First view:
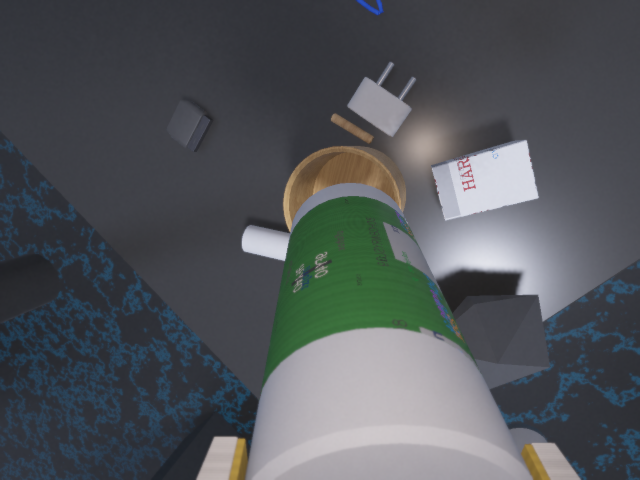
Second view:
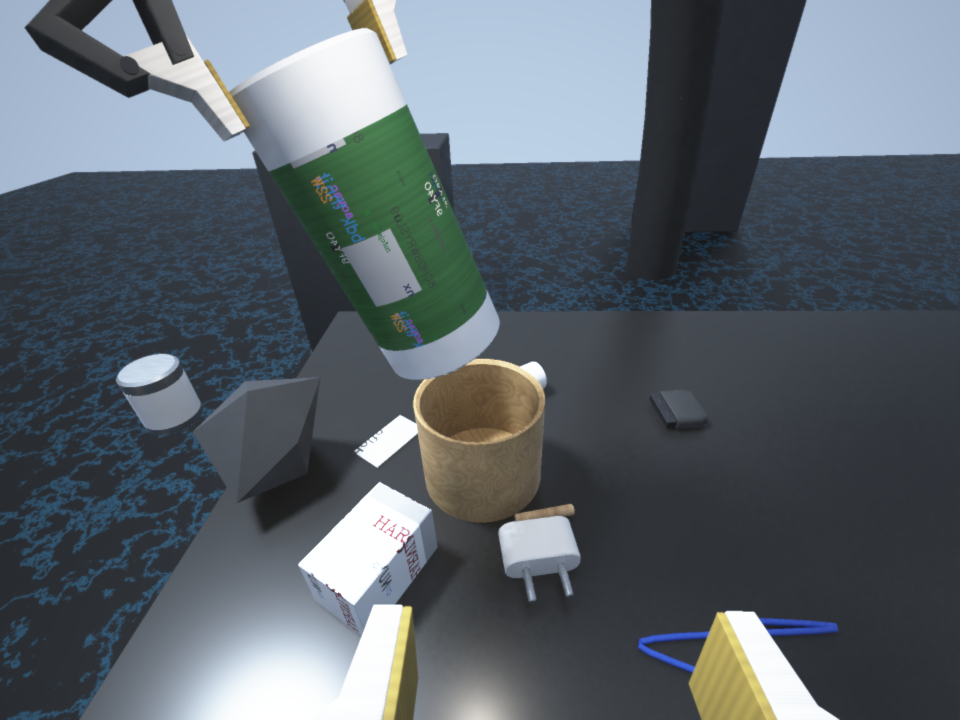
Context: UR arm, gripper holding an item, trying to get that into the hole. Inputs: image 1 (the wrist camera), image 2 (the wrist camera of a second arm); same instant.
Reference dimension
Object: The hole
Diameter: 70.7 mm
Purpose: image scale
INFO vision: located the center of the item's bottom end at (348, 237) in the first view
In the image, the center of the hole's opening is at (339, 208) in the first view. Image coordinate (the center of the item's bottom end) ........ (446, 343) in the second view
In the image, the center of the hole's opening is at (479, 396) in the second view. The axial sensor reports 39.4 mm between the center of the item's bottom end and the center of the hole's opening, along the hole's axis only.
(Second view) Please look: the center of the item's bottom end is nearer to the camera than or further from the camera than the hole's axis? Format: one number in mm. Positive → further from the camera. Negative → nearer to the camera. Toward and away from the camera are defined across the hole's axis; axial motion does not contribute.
-1.1
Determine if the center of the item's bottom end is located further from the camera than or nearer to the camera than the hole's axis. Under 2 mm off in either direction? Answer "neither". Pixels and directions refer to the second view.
neither
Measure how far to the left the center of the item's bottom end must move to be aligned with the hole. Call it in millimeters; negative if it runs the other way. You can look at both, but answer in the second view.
-16.2
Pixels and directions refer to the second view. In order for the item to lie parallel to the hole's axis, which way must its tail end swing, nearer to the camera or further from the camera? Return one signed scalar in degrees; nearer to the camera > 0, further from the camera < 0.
+2
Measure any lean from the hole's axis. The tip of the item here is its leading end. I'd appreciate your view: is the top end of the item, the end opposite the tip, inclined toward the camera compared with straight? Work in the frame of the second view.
No
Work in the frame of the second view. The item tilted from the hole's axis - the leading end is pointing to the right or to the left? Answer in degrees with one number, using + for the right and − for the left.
+20
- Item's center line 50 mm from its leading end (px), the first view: (355, 291)
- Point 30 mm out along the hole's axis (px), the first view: (327, 216)
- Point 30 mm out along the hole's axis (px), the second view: (477, 354)
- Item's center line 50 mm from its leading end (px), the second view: (403, 261)
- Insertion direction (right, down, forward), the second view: [0.03, 0.82, 0.58]
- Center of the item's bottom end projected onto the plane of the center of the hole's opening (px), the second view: (451, 399)
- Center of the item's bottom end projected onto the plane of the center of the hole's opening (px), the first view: (360, 222)
